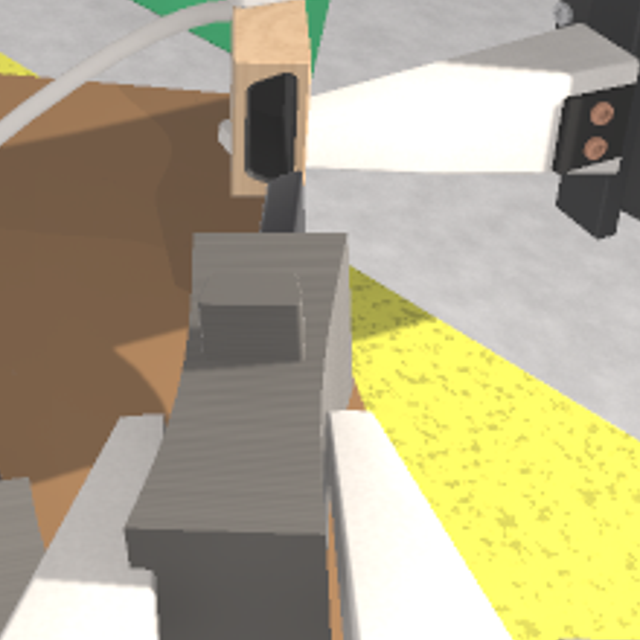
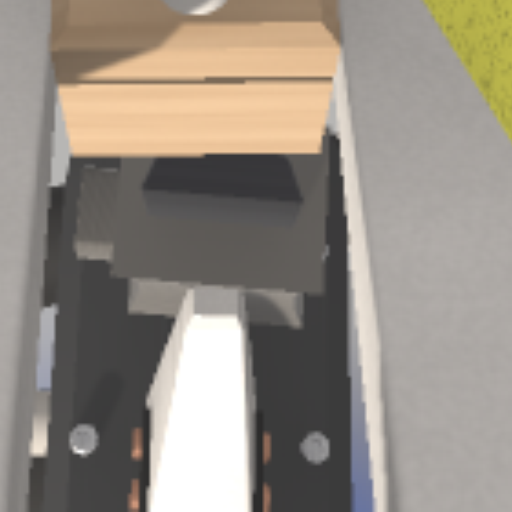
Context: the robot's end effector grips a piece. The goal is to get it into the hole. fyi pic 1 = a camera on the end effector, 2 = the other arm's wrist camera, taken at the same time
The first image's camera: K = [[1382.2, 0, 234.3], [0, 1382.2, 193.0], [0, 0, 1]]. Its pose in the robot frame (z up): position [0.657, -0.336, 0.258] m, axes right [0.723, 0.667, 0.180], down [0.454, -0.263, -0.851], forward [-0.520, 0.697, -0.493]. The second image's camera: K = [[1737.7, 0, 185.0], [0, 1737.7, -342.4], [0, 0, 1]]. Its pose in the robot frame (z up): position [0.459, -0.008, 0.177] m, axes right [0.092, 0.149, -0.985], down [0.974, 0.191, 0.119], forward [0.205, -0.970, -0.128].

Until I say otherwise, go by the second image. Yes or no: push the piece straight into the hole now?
No. Swing the piece's back end 7° nearer to the camera, pivoting on its tip. Twist it 5° clockwise, as seen from its back end. Shift the piece 3.2 mm to the left and 2.0 mm further from the camera. Then push it straight in.
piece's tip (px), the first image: [288, 220]
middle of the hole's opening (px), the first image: [270, 131]
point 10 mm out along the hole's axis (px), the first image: [272, 164]
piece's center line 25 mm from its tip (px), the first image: [273, 325]
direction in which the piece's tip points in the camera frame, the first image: [0.11, -0.55, 0.83]
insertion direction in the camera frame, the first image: [-0.01, -0.55, 0.84]
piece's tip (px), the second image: [223, 172]
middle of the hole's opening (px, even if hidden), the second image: [195, 98]
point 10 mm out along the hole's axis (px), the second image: [195, 127]
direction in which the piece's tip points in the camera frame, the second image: [-0.01, -0.43, -0.91]
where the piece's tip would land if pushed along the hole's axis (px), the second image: [225, 117]
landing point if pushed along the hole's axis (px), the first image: [282, 148]
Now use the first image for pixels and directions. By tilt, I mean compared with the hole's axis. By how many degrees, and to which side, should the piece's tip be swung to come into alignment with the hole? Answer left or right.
7 degrees, left
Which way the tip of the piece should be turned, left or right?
It should be turned to the left.
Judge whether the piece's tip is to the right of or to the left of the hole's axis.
right
